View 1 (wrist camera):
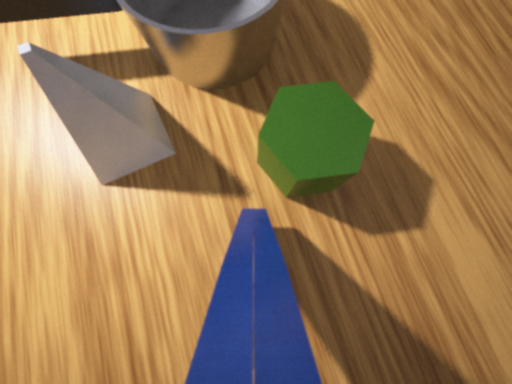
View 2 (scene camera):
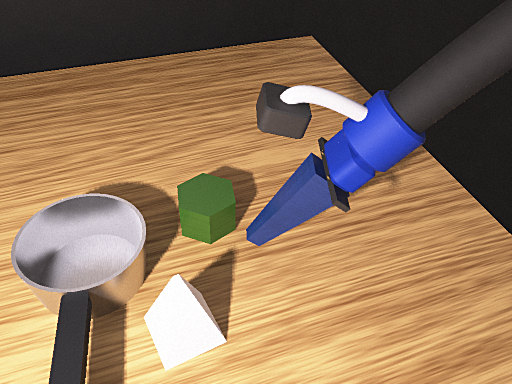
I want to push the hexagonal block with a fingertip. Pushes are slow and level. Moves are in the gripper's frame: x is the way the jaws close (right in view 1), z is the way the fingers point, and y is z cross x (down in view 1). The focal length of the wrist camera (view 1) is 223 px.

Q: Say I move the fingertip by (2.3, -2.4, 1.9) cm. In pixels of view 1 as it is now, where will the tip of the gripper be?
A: (287, 175)

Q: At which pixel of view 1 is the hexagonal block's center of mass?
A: (308, 144)

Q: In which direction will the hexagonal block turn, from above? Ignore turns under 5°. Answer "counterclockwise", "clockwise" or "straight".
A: straight
